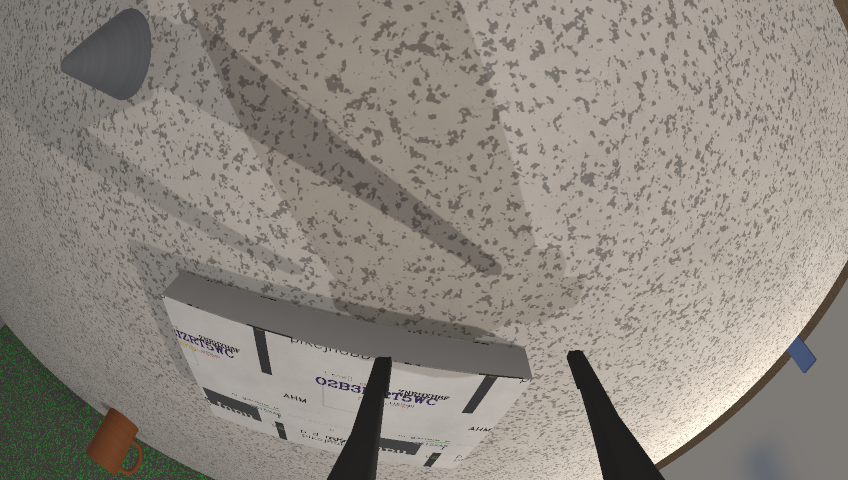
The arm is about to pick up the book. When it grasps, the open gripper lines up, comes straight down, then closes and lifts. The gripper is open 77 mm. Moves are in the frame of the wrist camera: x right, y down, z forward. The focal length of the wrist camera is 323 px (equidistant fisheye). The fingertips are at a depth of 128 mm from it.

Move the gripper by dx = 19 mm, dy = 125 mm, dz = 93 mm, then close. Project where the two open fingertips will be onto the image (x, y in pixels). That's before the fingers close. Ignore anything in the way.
(430, 455) and (522, 450)

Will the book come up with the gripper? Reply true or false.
false

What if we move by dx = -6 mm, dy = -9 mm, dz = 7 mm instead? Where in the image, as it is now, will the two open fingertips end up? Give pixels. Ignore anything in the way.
(378, 336) and (551, 332)

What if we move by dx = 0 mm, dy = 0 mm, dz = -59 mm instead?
(370, 439) and (645, 415)
